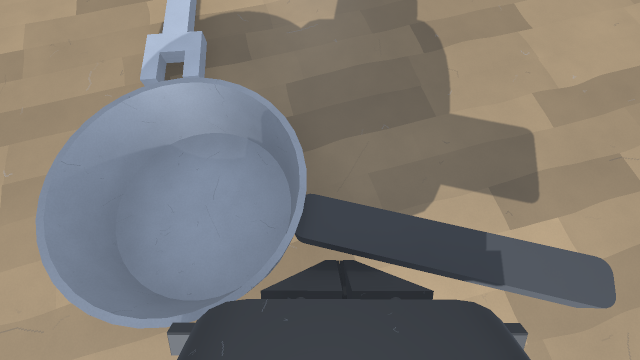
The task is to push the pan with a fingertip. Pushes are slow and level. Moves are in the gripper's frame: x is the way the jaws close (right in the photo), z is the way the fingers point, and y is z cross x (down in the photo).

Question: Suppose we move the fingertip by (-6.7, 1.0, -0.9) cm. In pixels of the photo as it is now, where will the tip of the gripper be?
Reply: (207, 294)

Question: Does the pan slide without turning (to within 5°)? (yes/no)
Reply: no

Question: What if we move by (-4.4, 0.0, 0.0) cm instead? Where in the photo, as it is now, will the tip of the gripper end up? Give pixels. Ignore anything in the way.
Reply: (255, 268)

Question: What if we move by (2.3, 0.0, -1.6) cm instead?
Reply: (388, 287)

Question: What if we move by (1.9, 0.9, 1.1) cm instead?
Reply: (371, 269)
